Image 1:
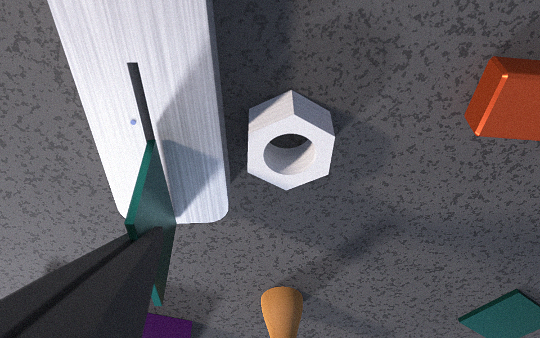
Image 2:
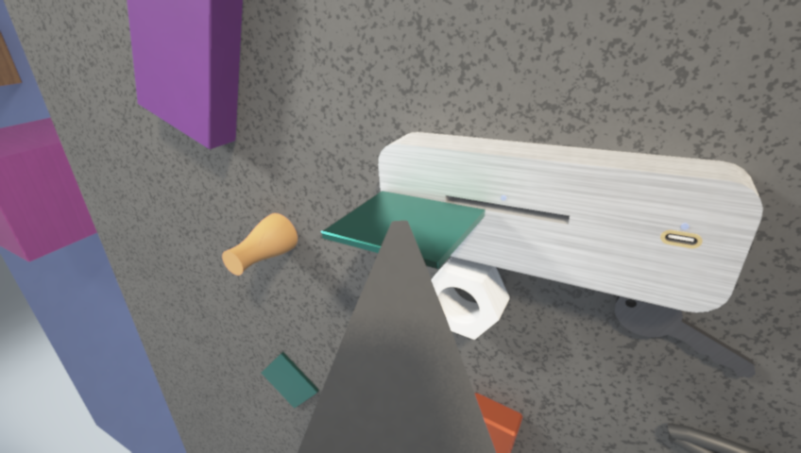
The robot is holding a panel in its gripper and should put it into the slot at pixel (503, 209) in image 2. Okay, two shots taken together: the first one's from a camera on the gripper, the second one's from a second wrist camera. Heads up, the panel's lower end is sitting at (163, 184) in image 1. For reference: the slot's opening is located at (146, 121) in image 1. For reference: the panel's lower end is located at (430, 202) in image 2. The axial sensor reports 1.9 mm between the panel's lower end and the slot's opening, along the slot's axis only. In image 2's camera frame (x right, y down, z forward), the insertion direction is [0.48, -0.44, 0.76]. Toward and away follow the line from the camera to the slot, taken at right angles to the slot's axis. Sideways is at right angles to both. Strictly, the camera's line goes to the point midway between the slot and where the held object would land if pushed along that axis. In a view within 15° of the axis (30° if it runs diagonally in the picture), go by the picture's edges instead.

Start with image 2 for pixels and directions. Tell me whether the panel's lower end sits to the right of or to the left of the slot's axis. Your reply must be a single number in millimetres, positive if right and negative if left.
-22

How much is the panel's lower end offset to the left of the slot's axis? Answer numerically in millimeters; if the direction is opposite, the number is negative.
22

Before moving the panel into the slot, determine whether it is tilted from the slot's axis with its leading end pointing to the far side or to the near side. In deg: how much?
near side, 1 degree

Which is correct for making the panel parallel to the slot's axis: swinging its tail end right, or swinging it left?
right

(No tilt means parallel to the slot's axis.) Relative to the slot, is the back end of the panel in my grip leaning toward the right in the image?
No

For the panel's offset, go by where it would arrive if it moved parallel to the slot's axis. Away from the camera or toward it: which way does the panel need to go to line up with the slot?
toward
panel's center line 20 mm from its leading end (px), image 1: (155, 223)
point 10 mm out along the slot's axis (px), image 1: (140, 138)
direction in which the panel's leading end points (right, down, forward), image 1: [-0.01, -0.68, 0.73]
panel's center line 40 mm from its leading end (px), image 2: (375, 249)
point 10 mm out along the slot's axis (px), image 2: (494, 220)
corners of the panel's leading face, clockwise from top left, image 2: (382, 190), (485, 209), (485, 216), (382, 196)
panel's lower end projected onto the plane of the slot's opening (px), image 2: (432, 200)
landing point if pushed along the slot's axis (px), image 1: (164, 181)
